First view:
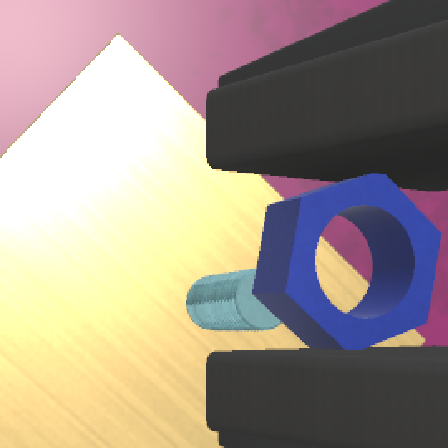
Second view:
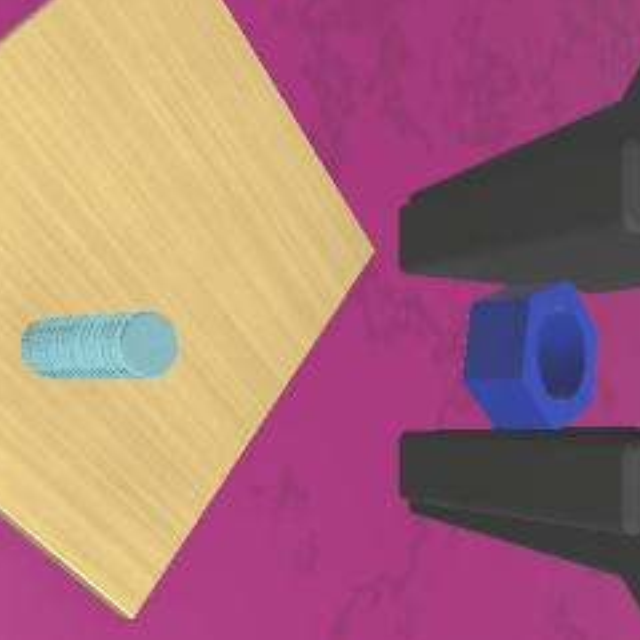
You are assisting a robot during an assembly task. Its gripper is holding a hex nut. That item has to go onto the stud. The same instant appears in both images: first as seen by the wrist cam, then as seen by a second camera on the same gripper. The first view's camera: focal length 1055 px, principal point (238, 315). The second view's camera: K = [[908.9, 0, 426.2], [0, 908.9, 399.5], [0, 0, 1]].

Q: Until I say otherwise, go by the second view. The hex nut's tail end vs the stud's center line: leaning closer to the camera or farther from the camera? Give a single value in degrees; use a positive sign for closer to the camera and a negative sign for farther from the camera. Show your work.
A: Leading end at (501, 356)
10 mm back along its center line: (593, 353)
If it were straight, that would be at (595, 355)
The difference has a component of 2.2 px closer to the camera
At about 4.83 px/mm, that's 2.2 / 4.83 = 0.5 mm
Its tail end leans asin(0.5 / 10) = 3° that way, so its leading end points farther from the camera
=> 3
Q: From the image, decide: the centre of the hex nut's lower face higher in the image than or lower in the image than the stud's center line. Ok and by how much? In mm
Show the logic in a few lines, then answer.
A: Leading end at (501, 356), stud at (151, 344)
Gap along the axis ≈ 41.0 mm
Pushed straight on, it lands at (220, 361)
Its miss has a component of 18.6 px down in the image
Scale that way ≈ 8.35 px/mm
Offset = 18.6 / 8.35 = 2.2 mm
=> 2.2 mm lower
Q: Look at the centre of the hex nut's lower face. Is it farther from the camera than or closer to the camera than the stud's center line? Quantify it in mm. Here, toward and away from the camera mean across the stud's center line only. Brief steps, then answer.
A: The second view: leading end at (501, 356), stud at (151, 344)
The first view: leading end at (326, 265), stud at (264, 298)
Let g be the gap along the axis, d the offset away from the second view's camera, and s the offset downward in the second view
s ≈ 2.2 mm
In the second view it looks 32.7 mm out along the axis: 0.6 g + 0.8 d - 0.01 s = 32.7
In the first view it looks 5.4 mm out along the axis: 0.36 g - 0.93 d + 0.02 s = 5.4
Solving: g = 41.0 mm, d = 10.1 mm
=> 10.1 mm farther
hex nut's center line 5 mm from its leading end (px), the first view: (355, 262)
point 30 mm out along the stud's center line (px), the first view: (375, 290)
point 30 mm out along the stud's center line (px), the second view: (348, 337)
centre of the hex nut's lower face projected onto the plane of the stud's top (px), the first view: (185, 285)
